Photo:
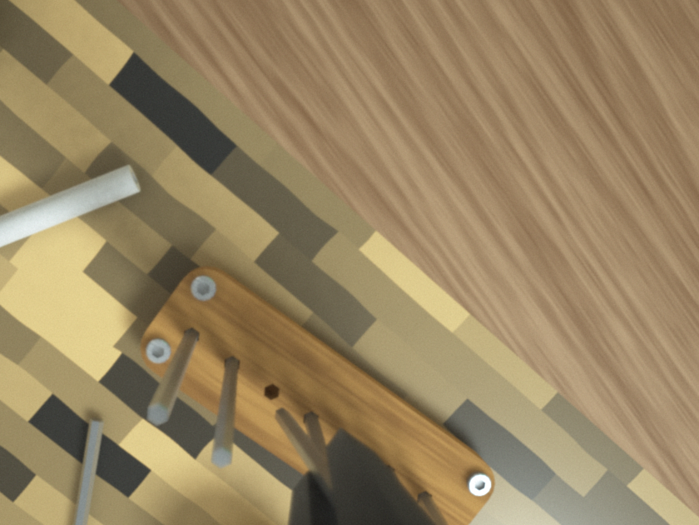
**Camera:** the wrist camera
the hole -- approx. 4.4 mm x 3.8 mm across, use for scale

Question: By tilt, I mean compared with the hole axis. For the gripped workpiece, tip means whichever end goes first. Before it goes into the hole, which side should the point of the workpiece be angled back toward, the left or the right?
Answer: It should be angled back toward the right.

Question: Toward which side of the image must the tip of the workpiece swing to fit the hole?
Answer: Right

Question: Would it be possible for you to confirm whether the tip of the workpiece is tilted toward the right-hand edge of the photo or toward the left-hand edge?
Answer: It is tilted toward the left-hand edge.

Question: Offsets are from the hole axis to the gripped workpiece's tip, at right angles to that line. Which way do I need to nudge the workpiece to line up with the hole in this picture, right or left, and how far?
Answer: Left, 2 mm

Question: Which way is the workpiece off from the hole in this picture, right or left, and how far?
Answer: Right, 2 mm

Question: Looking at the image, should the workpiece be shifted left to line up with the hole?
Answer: Yes

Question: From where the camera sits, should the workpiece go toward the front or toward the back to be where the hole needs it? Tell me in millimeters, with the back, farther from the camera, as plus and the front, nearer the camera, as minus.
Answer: -4 mm

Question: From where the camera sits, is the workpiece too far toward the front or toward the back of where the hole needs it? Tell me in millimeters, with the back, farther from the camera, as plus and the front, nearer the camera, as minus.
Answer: +4 mm

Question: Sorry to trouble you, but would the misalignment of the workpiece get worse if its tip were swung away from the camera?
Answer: Yes

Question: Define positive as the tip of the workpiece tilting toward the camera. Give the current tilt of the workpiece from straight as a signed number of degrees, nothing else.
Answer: -5
